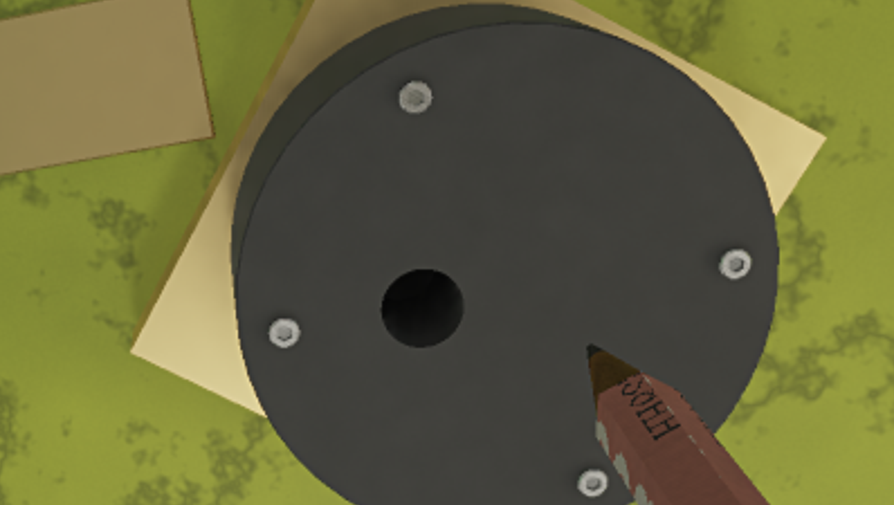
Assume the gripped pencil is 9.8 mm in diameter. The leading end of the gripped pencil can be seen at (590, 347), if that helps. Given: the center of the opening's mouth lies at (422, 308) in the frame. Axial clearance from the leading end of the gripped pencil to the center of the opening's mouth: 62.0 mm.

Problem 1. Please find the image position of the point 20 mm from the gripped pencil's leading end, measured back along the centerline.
(641, 419)
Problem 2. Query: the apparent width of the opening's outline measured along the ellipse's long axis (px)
84
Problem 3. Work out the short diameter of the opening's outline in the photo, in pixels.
77
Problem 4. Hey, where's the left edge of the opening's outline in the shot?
(381, 308)
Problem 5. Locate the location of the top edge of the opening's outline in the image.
(424, 268)
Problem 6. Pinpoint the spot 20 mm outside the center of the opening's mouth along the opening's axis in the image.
(443, 348)
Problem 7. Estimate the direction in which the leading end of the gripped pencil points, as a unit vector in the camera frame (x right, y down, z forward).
[0.00, -0.35, 0.94]
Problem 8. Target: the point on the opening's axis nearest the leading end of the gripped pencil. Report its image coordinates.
(503, 461)
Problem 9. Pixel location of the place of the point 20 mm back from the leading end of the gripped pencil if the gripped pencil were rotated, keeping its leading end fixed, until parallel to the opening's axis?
(643, 410)
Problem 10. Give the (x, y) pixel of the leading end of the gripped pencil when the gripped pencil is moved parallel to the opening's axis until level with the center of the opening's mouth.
(485, 222)
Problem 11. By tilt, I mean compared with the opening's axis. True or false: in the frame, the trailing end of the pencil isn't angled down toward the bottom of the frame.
False
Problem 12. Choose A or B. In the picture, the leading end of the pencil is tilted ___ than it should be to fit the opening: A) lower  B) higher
B
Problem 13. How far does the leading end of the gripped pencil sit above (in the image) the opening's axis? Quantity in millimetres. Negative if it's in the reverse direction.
14.7
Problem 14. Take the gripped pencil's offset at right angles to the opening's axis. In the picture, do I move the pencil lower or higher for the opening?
Move it lower in the picture.
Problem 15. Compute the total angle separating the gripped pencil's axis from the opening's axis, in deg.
3
